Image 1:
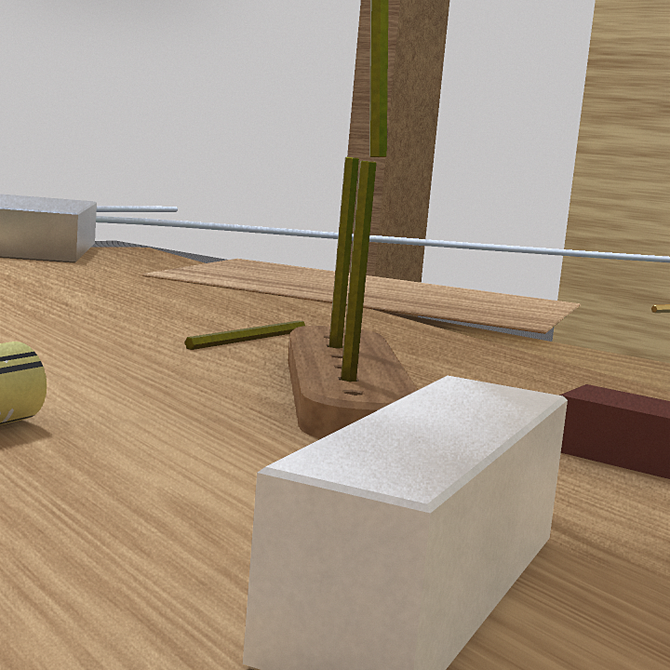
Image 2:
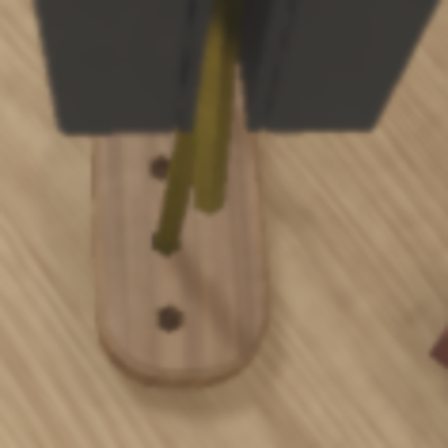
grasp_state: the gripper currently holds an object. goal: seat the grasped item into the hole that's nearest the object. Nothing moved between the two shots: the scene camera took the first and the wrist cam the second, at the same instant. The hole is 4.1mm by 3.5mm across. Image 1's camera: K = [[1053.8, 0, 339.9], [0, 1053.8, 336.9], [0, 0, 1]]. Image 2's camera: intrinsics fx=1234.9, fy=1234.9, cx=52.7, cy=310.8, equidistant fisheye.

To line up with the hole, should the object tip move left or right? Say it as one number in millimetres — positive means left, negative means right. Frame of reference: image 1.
0.5
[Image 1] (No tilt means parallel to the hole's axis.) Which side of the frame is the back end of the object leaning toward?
Left
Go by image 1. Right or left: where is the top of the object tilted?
left
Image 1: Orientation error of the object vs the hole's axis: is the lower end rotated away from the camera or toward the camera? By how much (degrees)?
0°
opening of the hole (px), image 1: (353, 392)
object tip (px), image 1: (377, 157)
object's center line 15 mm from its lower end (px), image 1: (378, 73)
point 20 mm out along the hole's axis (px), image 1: (363, 289)
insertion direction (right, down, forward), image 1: [-0.09, 0.98, 0.18]
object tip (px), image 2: (208, 200)
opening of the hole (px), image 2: (170, 318)
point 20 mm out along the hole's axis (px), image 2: (183, 273)
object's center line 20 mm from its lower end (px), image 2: (214, 117)
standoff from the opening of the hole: 44.6 mm
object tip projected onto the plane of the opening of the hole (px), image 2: (173, 320)
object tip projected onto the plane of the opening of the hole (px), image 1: (356, 392)
